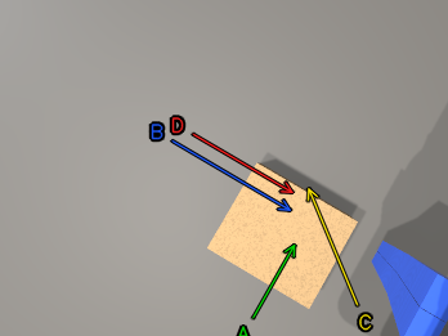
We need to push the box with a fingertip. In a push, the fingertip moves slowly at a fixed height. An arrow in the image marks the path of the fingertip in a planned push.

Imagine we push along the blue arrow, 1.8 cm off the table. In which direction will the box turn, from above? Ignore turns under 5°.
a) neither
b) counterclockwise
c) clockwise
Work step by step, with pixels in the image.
The push goes from [172, 140] to [289, 209].
In the image, it goes mostly right.
The center of mass is at [282, 230].
The push's line passes above the center of mass.
Pushing right, above the center of mass, turns it clockwise.
Answer: c
